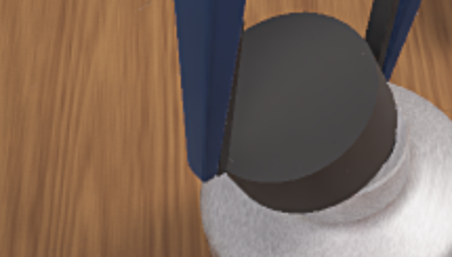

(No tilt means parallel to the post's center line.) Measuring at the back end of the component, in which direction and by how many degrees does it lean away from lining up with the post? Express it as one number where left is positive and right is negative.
+15°
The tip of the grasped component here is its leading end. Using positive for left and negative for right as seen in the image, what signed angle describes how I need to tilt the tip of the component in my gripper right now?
15°
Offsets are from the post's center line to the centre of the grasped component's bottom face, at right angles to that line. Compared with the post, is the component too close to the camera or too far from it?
Too close
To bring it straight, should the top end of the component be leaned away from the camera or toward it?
Lean it 8 degrees away from the camera.
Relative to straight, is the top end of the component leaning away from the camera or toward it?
It leans 8 degrees toward the camera.
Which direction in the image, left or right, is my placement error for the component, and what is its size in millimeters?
Left, 5 mm
